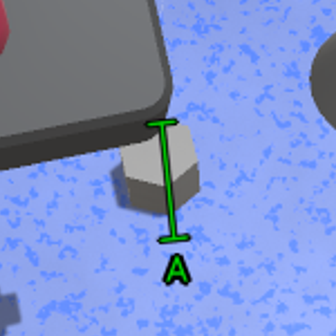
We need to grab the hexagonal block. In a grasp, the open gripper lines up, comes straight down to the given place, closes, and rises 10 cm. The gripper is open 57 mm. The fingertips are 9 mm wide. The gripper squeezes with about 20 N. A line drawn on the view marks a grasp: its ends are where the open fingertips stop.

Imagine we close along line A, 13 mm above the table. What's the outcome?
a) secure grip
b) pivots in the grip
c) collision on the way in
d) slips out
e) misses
a
